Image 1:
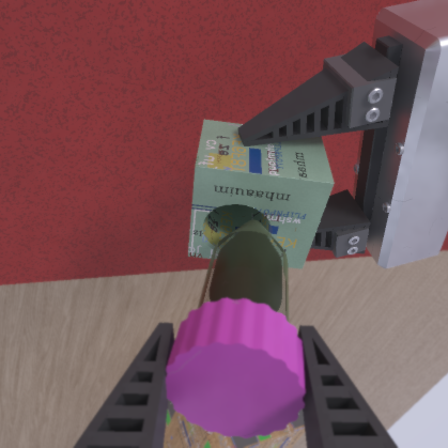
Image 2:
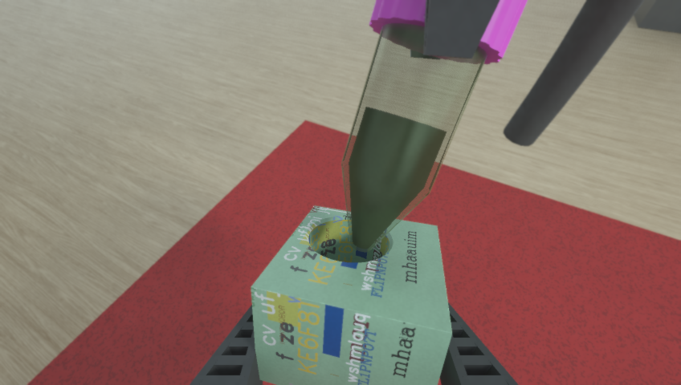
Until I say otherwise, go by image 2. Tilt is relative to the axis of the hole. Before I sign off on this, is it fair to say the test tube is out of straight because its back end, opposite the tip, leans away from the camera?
Yes
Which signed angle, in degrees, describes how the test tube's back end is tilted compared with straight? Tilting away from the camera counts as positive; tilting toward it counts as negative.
+4°
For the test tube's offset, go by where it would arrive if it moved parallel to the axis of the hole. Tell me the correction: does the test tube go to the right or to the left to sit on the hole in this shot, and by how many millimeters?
To the left, 3.9 millimeters
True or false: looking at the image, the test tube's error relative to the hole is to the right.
True
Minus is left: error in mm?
3.9 mm
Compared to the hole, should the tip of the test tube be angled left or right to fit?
Right.
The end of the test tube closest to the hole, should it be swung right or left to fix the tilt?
It should be swung right.
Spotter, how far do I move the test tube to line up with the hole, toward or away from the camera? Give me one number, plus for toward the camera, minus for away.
-7.3 mm
